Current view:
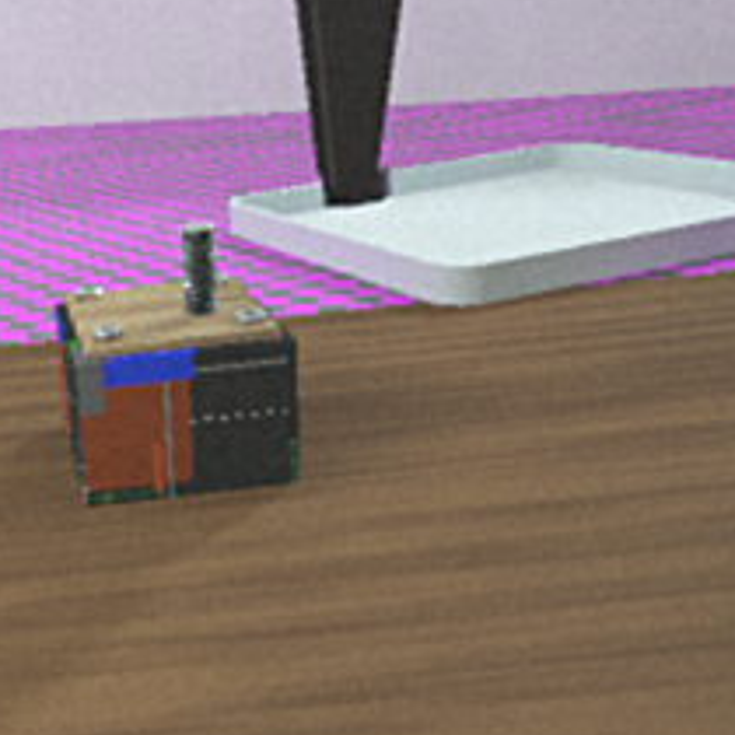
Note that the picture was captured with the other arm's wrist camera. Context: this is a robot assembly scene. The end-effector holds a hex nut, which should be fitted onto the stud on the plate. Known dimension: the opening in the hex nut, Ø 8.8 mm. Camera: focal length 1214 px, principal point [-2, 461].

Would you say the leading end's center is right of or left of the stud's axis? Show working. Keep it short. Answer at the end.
Leading end at [357, 201], stud at [197, 225]
Gap along the axis ≈ 2.2 mm
Pushed straight on, it lands at [357, 211]
Its miss has a component of 160.8 px right
Scale that way ≈ 4.67 px/mm
Offset = 160.8 / 4.67 = 34.4 mm
=> right

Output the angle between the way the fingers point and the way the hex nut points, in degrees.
6°

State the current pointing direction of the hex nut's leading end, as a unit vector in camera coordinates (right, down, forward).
[0.19, 0.93, 0.32]

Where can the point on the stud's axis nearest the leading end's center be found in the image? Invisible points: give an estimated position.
[196, 215]
